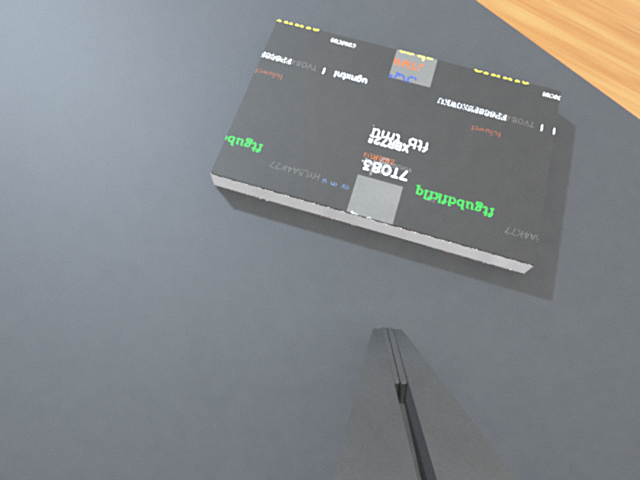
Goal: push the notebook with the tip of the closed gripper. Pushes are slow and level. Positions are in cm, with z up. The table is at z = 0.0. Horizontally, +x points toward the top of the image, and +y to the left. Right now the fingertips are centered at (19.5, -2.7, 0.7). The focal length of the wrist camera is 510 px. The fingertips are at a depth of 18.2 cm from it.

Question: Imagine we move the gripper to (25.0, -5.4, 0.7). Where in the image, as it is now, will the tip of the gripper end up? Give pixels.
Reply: (447, 197)

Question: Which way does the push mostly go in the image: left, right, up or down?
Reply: up

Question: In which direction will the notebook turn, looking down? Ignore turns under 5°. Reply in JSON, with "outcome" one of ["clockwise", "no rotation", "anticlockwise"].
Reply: {"outcome": "anticlockwise"}
